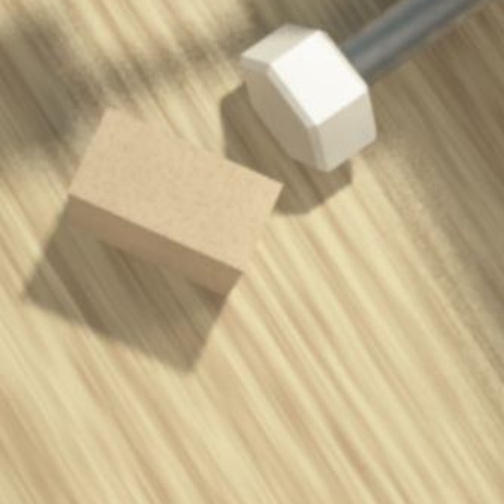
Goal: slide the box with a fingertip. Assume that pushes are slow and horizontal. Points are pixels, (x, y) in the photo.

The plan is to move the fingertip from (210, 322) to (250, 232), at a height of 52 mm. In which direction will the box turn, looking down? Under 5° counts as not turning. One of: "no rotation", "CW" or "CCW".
CCW
